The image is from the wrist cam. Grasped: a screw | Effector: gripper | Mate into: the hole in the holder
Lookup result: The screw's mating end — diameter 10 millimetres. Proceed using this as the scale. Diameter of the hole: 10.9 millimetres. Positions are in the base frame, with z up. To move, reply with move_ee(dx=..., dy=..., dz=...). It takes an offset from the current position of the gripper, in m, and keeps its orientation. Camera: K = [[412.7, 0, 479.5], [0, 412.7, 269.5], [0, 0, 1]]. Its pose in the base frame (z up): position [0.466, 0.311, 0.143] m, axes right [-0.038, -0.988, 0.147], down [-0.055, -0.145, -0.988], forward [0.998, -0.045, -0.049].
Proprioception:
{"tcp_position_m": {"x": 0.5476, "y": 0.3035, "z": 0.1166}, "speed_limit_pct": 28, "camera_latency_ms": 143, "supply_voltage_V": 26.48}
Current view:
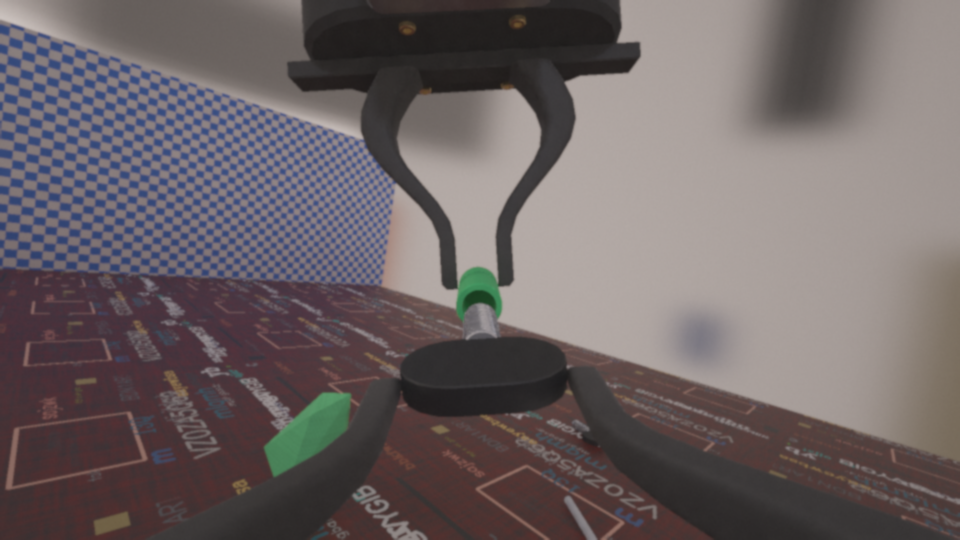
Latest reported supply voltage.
26.48 V
